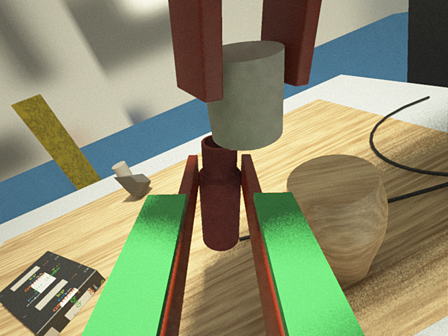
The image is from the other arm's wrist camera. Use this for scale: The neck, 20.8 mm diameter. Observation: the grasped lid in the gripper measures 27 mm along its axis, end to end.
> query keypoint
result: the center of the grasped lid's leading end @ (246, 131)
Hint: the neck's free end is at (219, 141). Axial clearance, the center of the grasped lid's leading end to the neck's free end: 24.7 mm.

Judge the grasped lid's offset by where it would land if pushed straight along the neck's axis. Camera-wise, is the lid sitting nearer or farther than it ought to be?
nearer

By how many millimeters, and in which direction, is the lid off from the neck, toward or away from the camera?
43.1 mm toward the camera

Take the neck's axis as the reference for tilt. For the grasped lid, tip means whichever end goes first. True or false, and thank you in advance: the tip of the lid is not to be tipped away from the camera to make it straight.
True

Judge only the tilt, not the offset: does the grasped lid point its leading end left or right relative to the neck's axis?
Right
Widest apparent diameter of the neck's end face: 35 px
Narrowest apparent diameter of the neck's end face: 15 px
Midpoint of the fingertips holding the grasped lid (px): (243, 85)
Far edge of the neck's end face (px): (220, 133)
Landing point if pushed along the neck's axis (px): (244, 187)
